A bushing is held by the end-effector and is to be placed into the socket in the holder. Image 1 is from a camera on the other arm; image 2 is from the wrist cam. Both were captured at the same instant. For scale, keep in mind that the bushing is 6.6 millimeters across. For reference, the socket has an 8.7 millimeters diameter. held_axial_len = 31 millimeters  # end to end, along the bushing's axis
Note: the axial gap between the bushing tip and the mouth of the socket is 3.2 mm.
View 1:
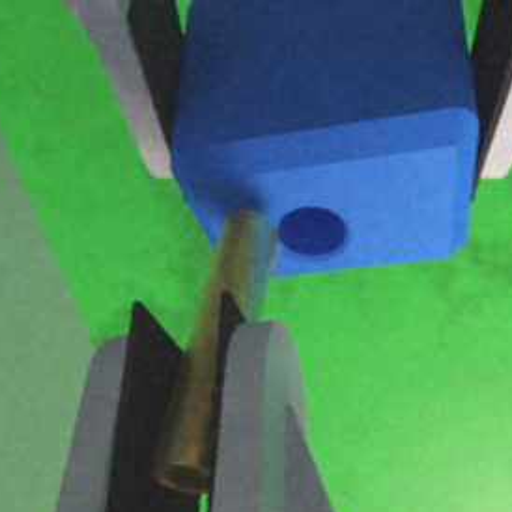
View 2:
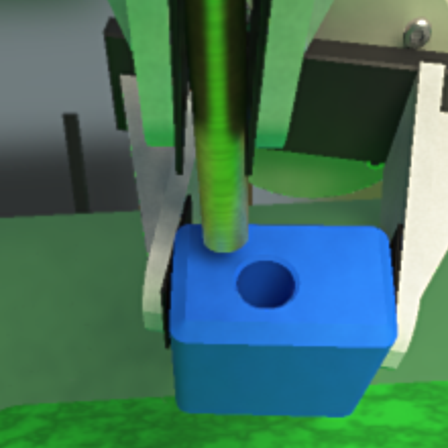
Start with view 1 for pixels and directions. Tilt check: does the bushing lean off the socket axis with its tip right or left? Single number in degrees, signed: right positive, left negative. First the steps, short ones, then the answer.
Tip at (250, 234)
30 mm back along its center line: (191, 467)
If it were straight, that would be at (237, 486)
The difference has a component of 42.3 px left
At about 10.94 px/mm, that's 42.3 / 10.94 = 3.9 mm
Its back end leans asin(3.9 / 30) = 7° that way, so its tip points right
So: 7
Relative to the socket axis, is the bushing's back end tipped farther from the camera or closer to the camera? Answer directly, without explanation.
Closer
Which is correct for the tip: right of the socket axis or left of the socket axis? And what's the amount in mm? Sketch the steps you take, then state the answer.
Tip at (250, 234), socket at (311, 236)
Gap along the axis ≈ 3.2 mm
Pushed straight in, it lands at (251, 212)
Its miss has a component of 61.2 px left
Scale that way ≈ 8.32 px/mm
Offset = 61.2 / 8.32 = 7.4 mm
So: 7.4 mm left
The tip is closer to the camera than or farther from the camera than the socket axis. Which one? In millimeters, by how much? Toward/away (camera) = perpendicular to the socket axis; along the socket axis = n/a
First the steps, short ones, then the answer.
View 1: tip at (250, 234), socket at (311, 236)
View 2: tip at (225, 237), socket at (266, 281)
Let g be the gap along the axis, d the offset away from view 1's camera, and s the offset to the right in view 1
s ≈ -7.4 mm
In view 1 it looks -0.1 mm out along the axis: 0.76 g + 0.65 d + 0.04 s = -0.1
In view 2 it looks 5.3 mm out along the axis: 0.61 g - 0.79 d - 0.09 s = 5.3
Solving: g = 3.2 mm, d = -3.4 mm
So: 3.4 mm closer
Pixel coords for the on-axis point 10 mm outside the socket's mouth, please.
(311, 305)
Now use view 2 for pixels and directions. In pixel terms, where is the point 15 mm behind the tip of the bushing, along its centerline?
(220, 137)
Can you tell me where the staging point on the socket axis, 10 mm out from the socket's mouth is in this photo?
(274, 233)
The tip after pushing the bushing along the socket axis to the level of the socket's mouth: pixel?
(224, 252)
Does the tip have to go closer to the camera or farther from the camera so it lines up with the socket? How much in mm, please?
4.6 mm closer
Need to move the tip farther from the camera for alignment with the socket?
No
